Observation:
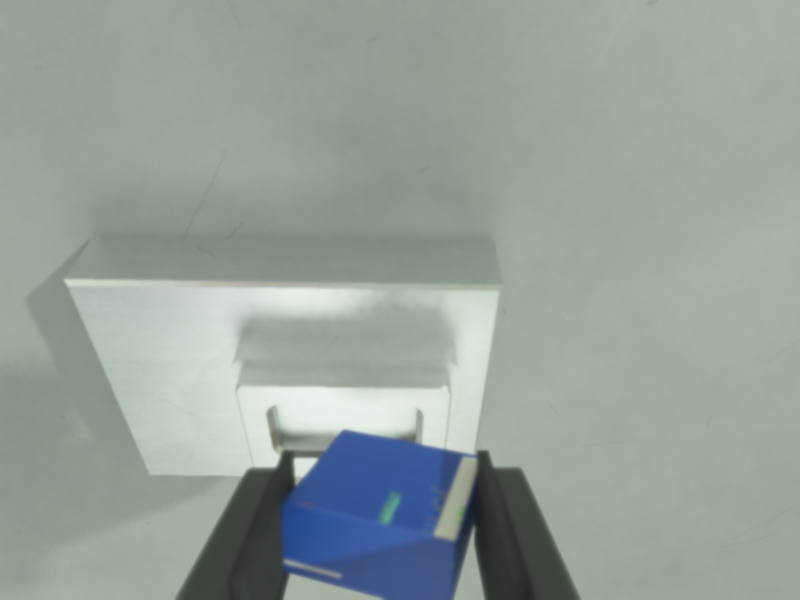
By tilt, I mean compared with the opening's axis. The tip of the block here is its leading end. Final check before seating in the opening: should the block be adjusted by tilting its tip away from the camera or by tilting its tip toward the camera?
It should be adjusted by tilting its tip 24° toward the camera.

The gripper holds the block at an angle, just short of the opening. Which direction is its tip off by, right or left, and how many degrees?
Right, 17 degrees

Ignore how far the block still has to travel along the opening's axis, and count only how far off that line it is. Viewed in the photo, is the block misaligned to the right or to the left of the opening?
Right

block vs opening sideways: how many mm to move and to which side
13.0 mm, left

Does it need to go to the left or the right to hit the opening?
left

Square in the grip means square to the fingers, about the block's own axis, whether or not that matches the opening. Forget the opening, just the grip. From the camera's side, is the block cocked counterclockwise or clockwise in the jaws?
clockwise

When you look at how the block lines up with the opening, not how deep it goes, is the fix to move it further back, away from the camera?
Yes

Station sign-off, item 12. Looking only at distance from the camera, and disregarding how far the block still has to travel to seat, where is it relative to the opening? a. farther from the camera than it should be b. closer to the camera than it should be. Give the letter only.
b

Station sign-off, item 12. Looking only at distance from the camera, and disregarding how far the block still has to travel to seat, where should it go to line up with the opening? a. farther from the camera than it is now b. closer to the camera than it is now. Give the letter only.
a
